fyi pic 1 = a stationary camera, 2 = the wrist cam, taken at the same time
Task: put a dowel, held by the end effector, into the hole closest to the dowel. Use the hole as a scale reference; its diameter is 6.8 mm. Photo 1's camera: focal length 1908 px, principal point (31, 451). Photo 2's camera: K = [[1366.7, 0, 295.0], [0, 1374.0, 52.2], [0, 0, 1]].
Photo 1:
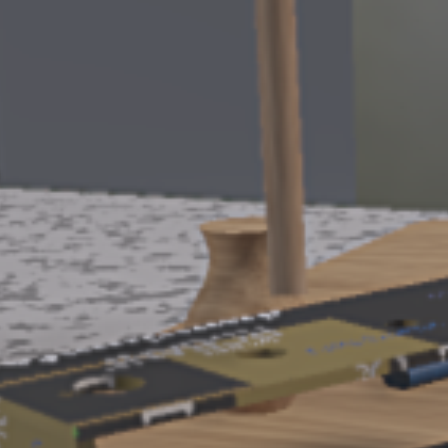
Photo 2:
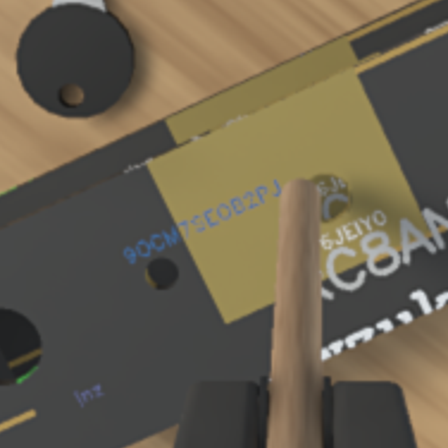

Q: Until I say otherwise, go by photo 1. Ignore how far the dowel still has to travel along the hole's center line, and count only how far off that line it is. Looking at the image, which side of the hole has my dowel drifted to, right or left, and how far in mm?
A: Right, 4.0 mm
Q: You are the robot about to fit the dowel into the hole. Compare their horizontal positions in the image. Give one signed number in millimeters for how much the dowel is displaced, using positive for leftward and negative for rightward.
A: -4.0 mm
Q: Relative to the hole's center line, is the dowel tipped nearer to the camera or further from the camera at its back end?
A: Further
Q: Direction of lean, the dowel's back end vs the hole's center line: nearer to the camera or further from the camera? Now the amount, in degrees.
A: 8° further
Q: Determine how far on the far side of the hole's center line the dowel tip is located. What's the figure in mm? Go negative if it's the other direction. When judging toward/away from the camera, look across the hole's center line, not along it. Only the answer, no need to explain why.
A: -2.0
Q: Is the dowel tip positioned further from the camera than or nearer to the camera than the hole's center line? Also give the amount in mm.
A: 2.0 mm nearer
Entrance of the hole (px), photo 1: (261, 352)
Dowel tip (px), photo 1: (288, 294)
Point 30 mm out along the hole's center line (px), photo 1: (253, 139)
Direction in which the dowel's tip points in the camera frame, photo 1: [0.07, 0.99, 0.13]
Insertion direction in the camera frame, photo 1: [0.07, 0.96, 0.27]
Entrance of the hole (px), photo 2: (325, 199)
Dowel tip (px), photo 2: (300, 196)
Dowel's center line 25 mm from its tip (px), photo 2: (298, 284)
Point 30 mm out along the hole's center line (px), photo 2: (331, 269)
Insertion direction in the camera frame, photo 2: [0.00, -0.17, 0.99]
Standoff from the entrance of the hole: 8.6 mm
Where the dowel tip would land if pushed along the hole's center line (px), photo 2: (300, 180)
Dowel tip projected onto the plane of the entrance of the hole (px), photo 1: (290, 355)
